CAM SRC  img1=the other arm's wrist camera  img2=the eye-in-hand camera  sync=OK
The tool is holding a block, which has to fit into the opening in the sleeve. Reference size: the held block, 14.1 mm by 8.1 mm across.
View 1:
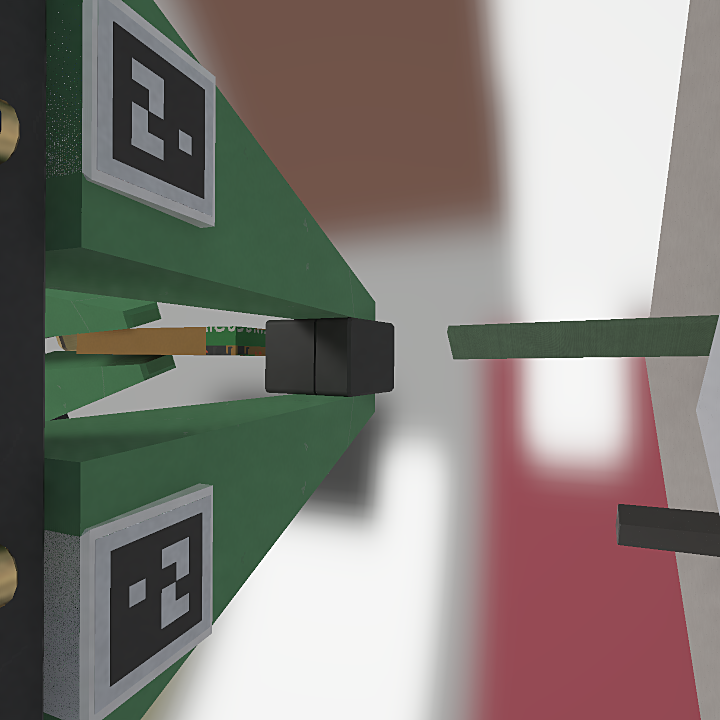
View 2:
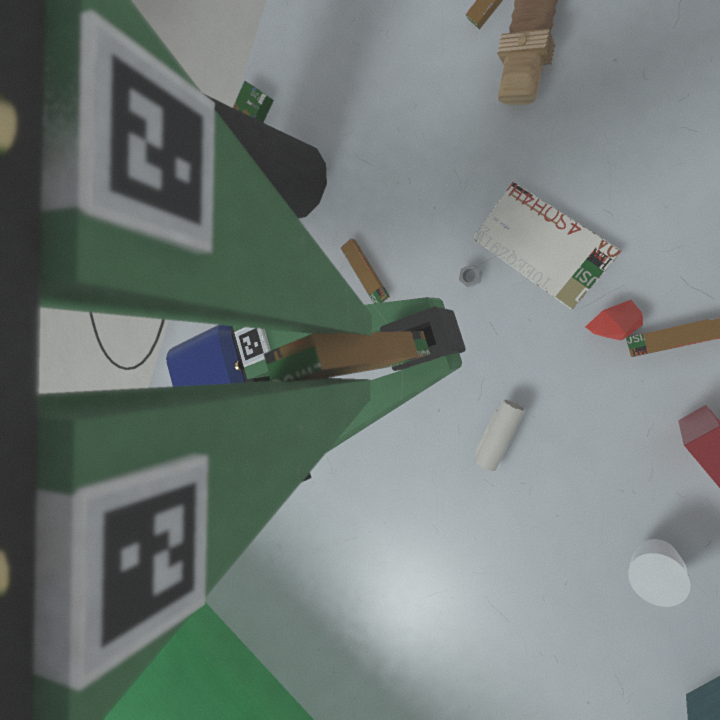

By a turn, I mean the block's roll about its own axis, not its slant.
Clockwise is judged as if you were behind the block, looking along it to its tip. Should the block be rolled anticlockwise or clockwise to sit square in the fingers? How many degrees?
Clockwise, 18.6°

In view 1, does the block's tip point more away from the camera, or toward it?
Toward
